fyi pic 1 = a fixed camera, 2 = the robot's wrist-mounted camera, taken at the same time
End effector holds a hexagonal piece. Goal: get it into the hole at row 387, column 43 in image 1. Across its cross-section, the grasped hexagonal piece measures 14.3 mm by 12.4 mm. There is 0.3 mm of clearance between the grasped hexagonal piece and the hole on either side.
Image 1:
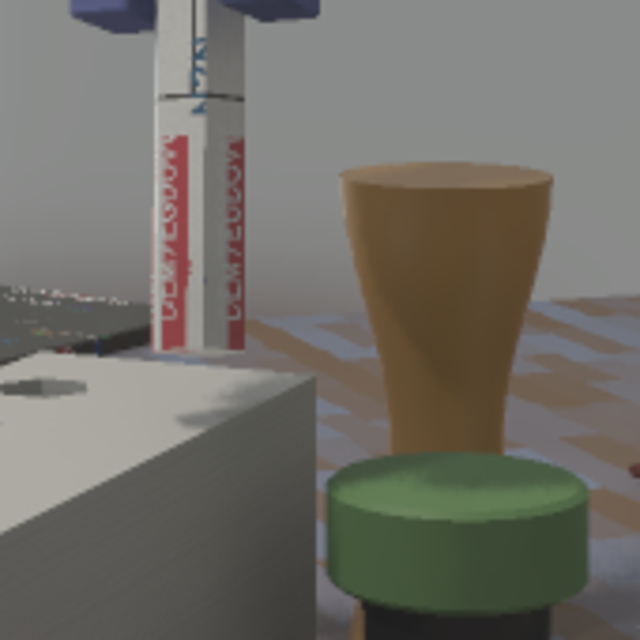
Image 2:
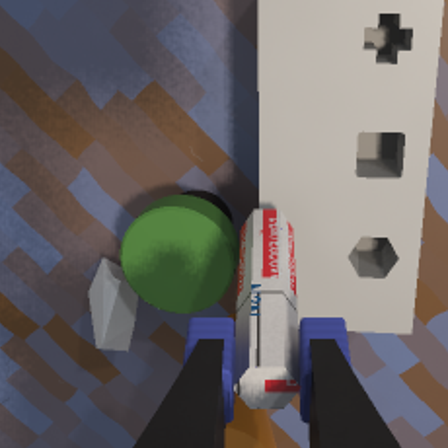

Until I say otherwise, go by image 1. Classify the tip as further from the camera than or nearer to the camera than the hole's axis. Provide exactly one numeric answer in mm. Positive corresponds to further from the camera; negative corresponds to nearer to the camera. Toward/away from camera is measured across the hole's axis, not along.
-23.5

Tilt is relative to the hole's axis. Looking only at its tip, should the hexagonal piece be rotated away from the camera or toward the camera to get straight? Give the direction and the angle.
Away from the camera, 15°

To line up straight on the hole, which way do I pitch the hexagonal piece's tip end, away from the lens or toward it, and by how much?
Away from the lens, 15°

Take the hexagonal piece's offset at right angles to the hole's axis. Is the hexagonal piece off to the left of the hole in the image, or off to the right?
It's off to the right.

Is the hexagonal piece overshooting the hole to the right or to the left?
right

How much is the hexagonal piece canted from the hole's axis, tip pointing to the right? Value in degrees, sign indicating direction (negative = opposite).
-1
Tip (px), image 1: (198, 352)
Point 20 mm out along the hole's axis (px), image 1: (43, 253)
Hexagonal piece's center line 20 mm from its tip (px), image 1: (199, 208)
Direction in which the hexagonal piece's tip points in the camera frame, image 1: [-0.01, 0.97, -0.24]
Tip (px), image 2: (267, 228)
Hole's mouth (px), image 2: (373, 257)
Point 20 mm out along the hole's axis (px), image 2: (376, 287)
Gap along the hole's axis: 9.7 mm
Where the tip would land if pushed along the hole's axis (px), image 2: (270, 216)
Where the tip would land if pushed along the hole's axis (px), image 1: (198, 421)
